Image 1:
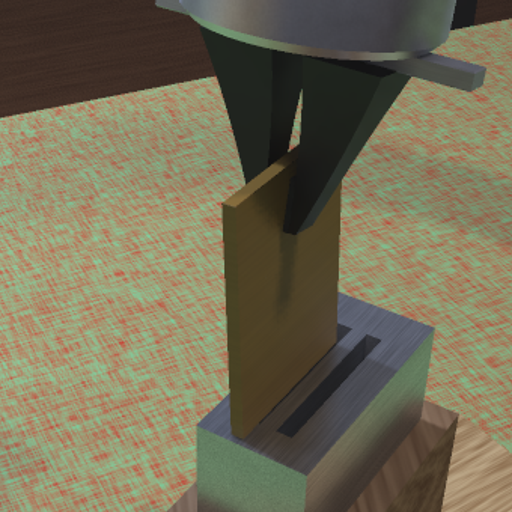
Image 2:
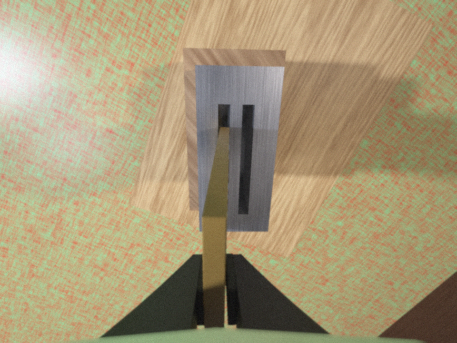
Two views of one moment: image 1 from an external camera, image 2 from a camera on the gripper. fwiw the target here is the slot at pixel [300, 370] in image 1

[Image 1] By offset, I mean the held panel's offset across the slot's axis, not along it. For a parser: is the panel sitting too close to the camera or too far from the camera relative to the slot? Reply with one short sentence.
It is too close to the camera.

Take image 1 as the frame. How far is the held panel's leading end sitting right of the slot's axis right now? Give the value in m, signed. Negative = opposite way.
-0.005

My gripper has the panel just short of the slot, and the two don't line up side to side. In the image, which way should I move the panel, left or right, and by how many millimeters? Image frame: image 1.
Right, 5 mm

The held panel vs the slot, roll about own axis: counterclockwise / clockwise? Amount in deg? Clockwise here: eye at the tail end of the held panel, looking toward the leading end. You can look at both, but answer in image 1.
0°

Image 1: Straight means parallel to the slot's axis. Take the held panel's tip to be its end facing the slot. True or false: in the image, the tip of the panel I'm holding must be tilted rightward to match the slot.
False

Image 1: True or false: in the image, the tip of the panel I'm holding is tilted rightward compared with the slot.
True
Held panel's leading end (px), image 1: [286, 386]
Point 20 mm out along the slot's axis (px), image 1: [303, 328]
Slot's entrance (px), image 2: [223, 164]
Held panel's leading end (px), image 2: [223, 182]
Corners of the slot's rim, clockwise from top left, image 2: [218, 104], [230, 104], [227, 214], [217, 214]
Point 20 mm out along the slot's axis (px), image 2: [224, 177]
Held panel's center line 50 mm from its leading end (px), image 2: [220, 230]
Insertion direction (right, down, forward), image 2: [-0.03, -0.37, 0.93]
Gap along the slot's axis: 0.000 m
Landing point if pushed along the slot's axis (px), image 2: [223, 181]
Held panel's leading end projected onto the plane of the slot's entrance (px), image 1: [286, 387]

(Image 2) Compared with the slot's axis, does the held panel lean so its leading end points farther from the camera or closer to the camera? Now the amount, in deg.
0°
